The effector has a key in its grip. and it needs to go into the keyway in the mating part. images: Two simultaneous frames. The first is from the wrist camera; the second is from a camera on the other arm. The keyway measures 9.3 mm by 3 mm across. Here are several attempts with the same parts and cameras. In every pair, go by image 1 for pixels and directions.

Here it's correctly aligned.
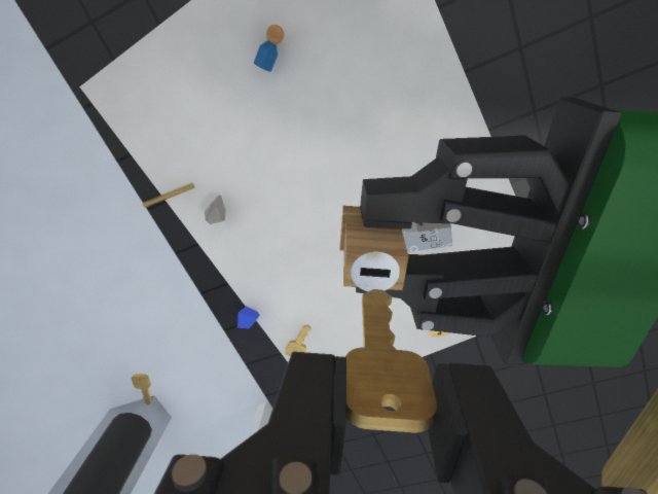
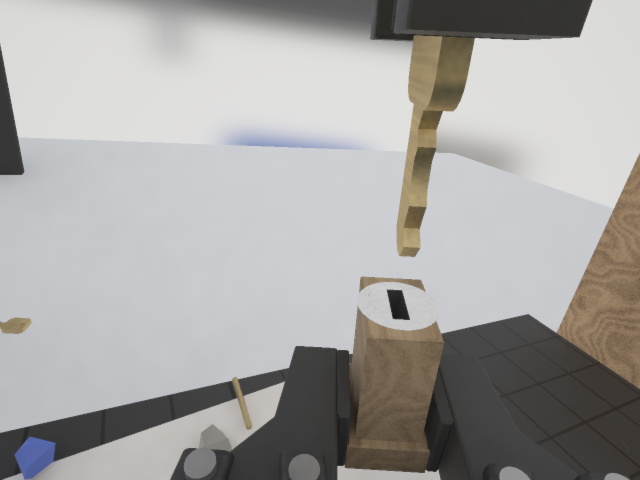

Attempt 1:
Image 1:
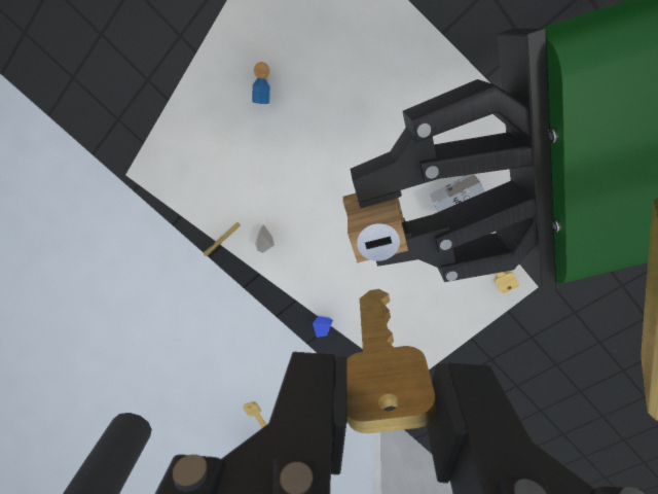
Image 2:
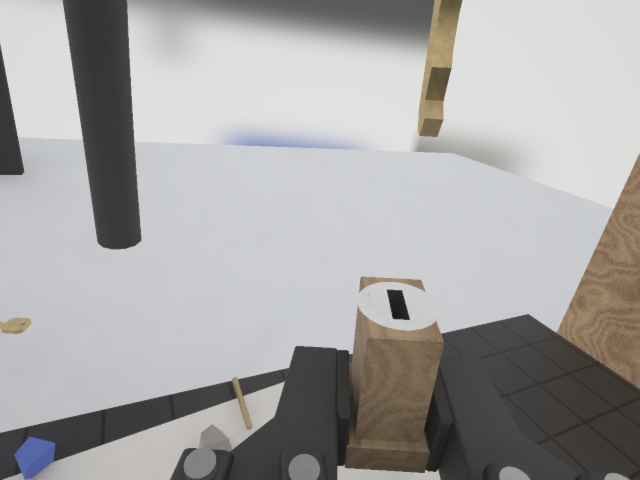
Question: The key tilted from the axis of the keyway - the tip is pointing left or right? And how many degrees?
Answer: left, 0.7°
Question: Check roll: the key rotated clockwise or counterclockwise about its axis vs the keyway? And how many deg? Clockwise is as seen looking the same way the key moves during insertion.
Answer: clockwise, 5.0°
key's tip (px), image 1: (375, 293)
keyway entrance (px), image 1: (378, 242)
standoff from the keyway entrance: 30.0 mm

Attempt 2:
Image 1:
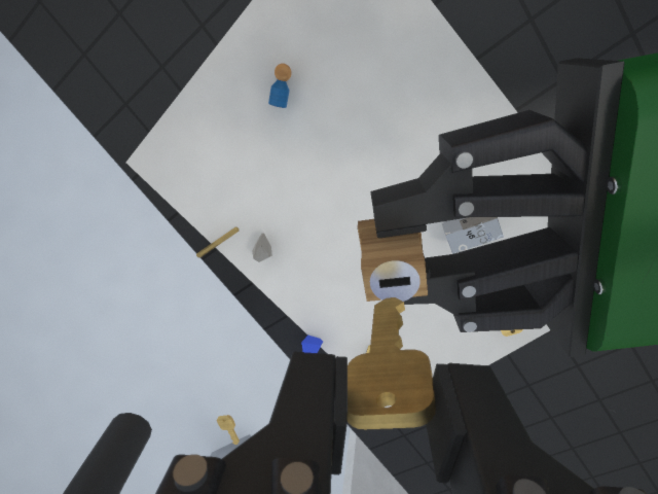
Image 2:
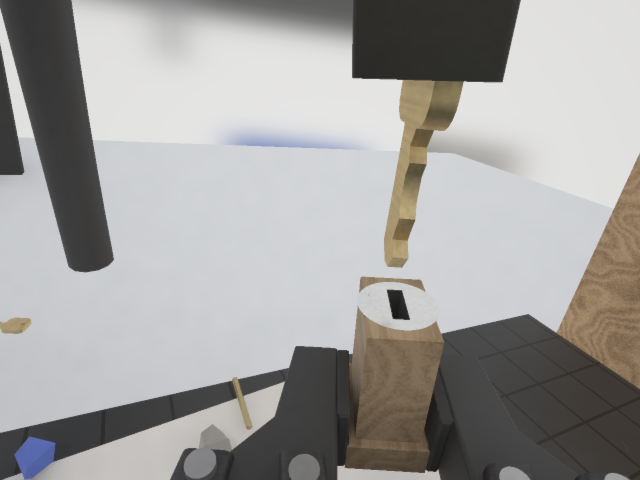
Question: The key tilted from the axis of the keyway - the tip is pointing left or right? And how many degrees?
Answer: right, 3.4°
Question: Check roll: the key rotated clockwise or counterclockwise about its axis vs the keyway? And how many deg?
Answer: counterclockwise, 3.2°
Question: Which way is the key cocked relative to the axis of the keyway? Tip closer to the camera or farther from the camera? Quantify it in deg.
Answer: farther, 3.2°
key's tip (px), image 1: (391, 301)
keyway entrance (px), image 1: (394, 282)
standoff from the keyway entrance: 7.5 mm

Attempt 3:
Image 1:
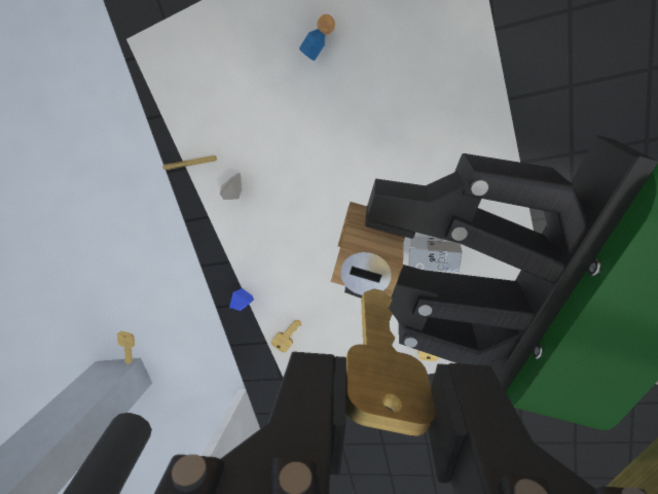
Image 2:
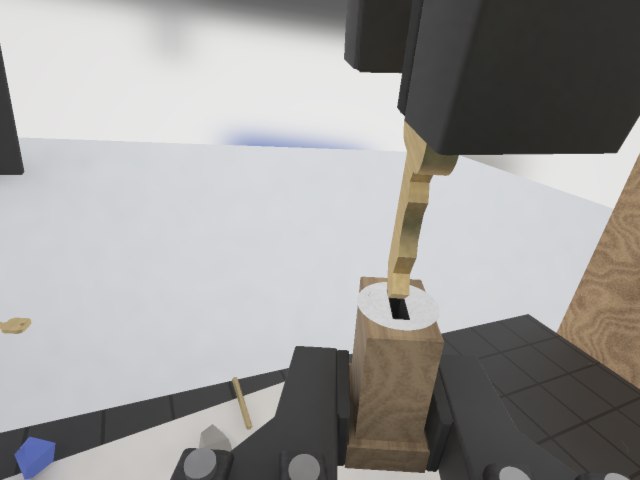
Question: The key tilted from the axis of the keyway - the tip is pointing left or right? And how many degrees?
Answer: left, 7.6°
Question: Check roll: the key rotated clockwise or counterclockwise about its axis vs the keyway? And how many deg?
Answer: clockwise, 1.6°
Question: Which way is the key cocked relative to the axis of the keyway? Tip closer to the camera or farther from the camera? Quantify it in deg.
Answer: closer, 0.9°
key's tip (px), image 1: (377, 293)
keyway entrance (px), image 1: (365, 274)
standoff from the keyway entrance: 5.3 mm

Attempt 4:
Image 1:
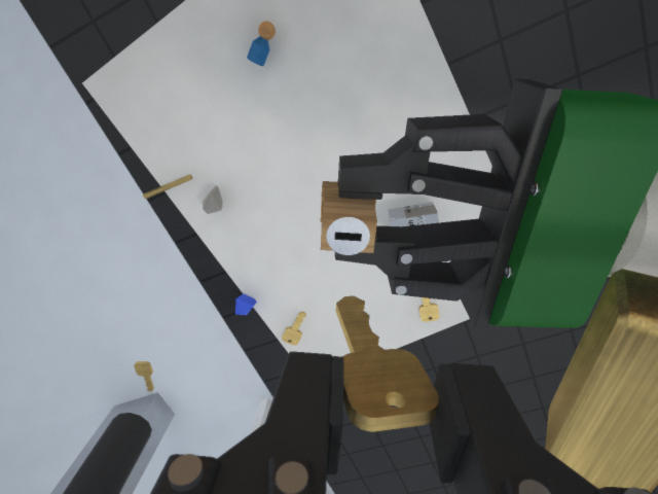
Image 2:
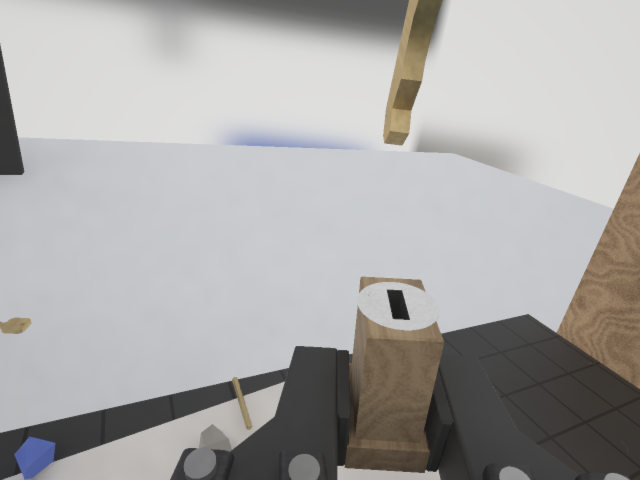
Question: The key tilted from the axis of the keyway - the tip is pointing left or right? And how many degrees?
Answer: left, 13.4°
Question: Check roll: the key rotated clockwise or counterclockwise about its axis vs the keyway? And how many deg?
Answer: clockwise, 0.6°
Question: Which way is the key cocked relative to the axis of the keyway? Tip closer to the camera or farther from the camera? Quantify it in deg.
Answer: farther, 3.3°
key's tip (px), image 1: (348, 300)
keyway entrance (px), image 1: (348, 236)
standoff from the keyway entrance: 29.5 mm
